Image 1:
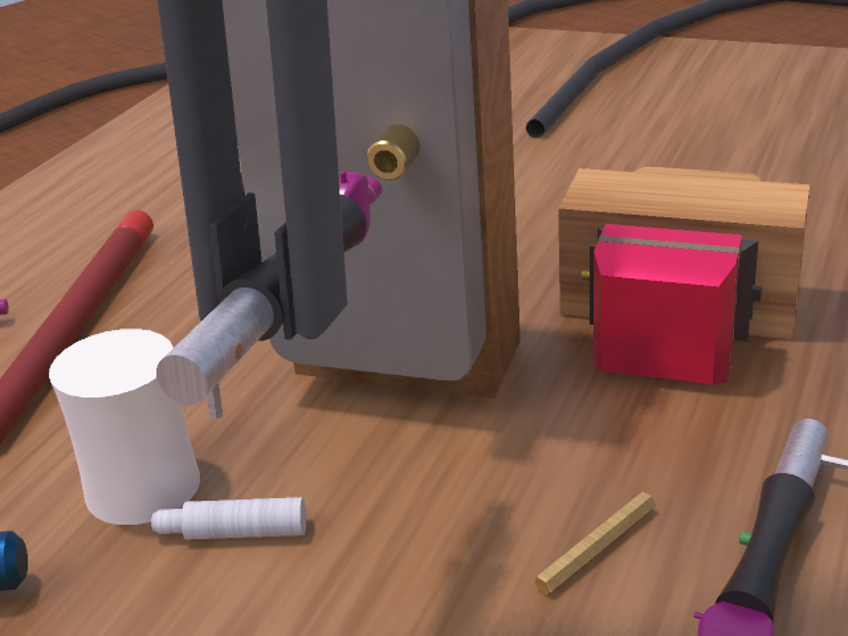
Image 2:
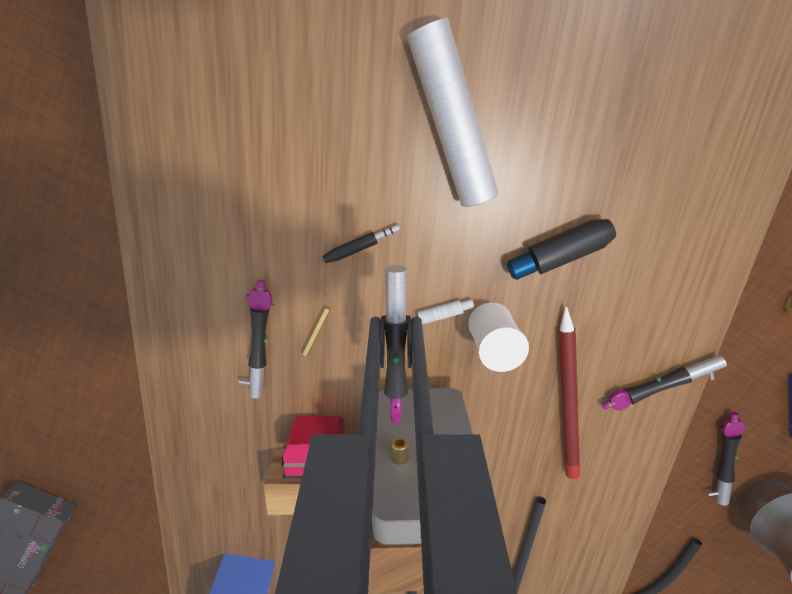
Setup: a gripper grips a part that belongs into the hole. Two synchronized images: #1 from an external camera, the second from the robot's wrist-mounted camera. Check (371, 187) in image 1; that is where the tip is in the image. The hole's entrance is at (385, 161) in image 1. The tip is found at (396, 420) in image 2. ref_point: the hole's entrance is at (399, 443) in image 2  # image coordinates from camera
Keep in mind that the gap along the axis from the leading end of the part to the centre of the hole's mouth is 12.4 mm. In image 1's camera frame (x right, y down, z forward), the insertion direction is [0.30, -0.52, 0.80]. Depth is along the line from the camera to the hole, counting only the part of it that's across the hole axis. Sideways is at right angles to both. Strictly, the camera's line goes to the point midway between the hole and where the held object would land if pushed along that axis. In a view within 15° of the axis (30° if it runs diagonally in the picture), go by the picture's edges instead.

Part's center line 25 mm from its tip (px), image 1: (318, 241)
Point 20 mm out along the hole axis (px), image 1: (349, 207)
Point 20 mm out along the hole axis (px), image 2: (399, 405)
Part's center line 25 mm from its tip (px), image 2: (396, 373)
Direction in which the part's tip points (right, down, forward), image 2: [0.00, 0.90, 0.44]
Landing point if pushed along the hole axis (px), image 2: (396, 443)
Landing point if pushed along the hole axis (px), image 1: (393, 159)
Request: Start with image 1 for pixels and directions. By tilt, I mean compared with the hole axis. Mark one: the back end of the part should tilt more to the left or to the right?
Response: right
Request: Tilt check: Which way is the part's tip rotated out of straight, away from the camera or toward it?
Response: The tip is rotated 3° away from the camera.
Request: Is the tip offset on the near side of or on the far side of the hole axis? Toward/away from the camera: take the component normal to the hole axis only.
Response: Near side
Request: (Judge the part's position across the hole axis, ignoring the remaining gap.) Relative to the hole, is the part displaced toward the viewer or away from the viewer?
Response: Toward the viewer
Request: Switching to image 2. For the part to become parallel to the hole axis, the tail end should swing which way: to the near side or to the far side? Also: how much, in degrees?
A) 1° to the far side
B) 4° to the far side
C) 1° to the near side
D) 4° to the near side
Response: B
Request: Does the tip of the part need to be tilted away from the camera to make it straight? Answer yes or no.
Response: no
